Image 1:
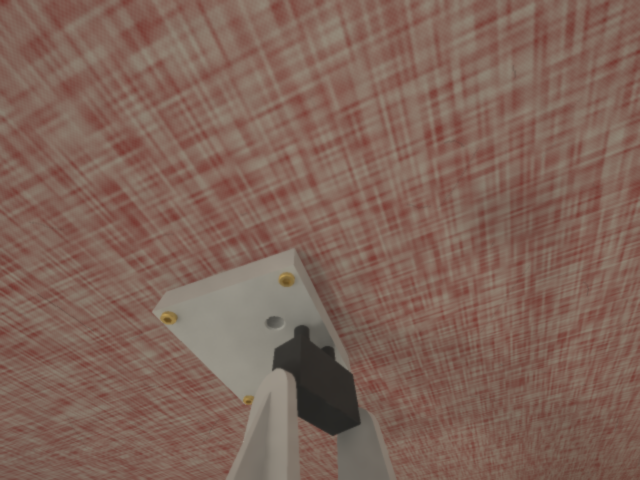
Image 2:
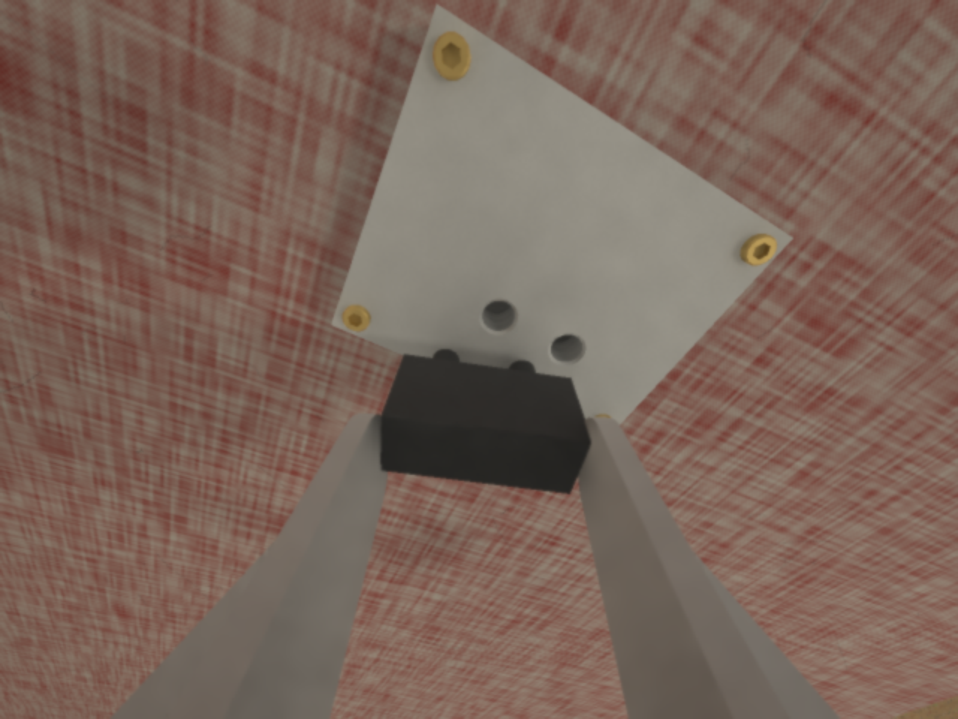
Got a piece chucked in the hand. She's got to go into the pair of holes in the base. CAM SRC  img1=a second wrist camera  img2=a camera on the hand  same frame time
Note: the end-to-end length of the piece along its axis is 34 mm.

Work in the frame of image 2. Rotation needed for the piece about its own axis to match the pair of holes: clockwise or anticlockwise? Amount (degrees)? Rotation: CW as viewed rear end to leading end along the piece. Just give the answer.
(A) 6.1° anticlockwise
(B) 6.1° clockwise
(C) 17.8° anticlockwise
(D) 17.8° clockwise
D

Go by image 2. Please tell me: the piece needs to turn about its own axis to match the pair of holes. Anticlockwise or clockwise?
Clockwise
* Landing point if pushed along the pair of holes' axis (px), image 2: (484,363)

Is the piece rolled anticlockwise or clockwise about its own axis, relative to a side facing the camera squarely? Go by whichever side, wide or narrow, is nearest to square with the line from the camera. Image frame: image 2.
Clockwise
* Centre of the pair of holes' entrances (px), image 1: (283,336)
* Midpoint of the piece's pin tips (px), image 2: (484,365)
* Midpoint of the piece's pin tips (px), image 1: (314,340)

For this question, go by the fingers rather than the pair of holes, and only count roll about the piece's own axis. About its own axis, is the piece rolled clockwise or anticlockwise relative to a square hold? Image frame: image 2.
Clockwise
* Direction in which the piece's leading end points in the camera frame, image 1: [-0.05, -0.50, 0.86]
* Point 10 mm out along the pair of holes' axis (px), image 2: (537,353)

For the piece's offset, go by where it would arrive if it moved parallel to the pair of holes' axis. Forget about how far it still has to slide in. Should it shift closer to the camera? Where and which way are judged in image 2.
Yes

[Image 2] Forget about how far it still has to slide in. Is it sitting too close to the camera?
No
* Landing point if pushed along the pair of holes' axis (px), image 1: (314,338)
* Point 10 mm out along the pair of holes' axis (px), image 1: (282,354)
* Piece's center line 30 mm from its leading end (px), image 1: (317,402)

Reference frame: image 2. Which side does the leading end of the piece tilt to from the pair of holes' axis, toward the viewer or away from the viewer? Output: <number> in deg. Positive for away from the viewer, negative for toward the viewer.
0.0

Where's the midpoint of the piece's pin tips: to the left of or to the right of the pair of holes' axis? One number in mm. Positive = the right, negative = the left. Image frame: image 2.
-14

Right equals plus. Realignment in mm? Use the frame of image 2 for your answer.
14 mm
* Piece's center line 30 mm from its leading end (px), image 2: (482,443)
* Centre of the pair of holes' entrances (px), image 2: (533,334)

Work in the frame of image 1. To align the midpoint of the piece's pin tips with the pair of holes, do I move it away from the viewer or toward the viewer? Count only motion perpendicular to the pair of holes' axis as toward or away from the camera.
Toward

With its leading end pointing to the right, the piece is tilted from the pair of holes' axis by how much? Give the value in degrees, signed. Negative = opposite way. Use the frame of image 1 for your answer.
0.0
